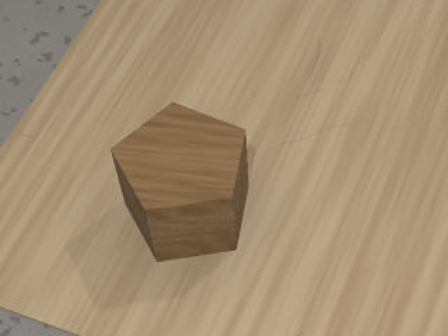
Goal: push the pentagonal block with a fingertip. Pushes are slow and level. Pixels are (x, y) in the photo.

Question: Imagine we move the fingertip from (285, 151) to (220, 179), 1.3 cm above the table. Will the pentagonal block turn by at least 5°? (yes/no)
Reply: no
